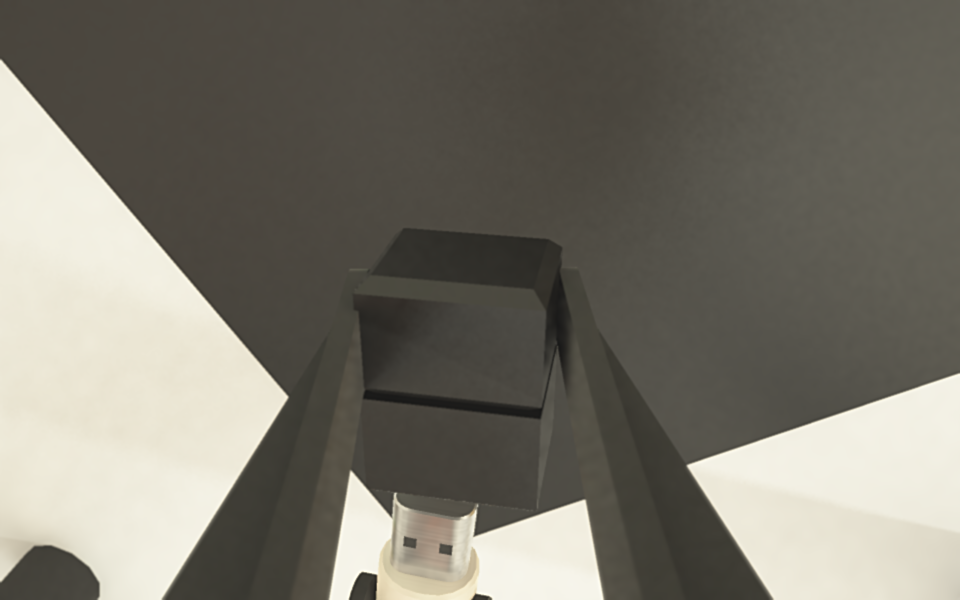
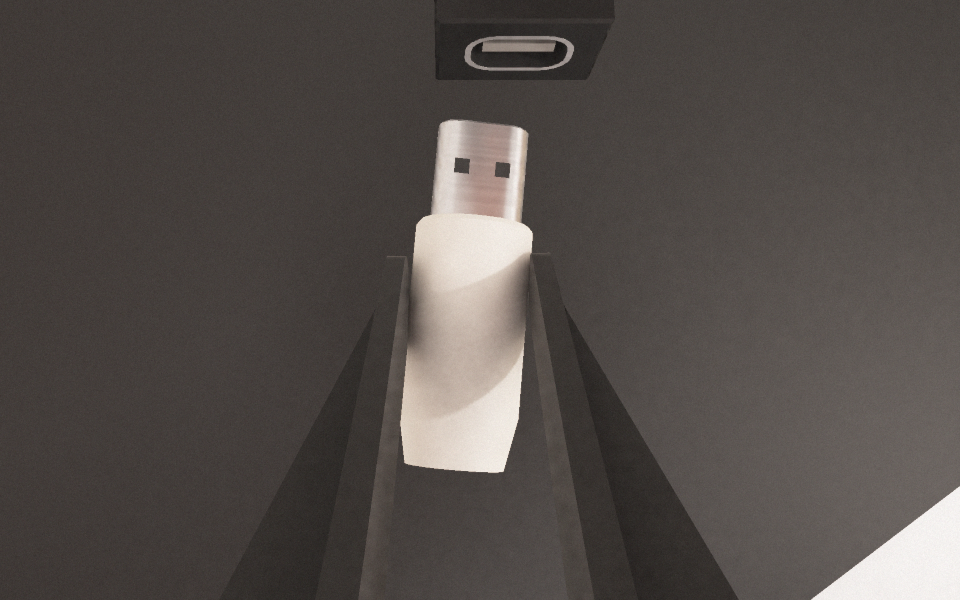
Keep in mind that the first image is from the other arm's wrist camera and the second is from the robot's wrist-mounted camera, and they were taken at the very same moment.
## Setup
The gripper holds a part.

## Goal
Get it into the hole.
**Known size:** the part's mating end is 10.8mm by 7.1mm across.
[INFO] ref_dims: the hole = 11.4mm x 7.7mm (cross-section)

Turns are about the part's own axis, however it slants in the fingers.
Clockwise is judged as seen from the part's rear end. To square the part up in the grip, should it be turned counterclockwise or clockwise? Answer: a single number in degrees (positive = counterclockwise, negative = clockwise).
5
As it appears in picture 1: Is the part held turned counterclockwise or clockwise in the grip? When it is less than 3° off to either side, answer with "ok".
counterclockwise
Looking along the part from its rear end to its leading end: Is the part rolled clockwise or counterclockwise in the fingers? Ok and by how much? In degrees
clockwise, 5°
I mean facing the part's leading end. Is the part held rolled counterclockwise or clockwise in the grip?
counterclockwise
